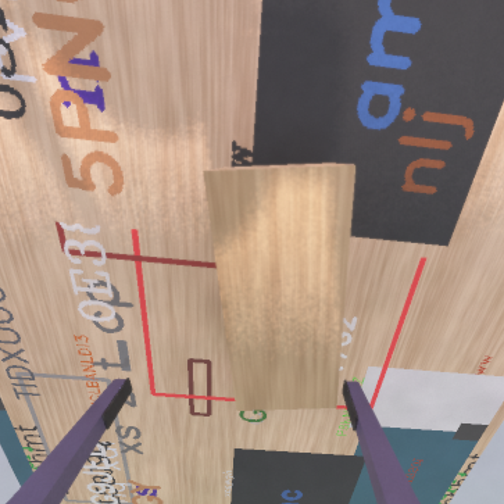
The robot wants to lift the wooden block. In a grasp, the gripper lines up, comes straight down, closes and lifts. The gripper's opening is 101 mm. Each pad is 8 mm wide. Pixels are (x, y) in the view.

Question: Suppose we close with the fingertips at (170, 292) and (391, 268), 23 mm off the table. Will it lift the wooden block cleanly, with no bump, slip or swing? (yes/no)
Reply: yes
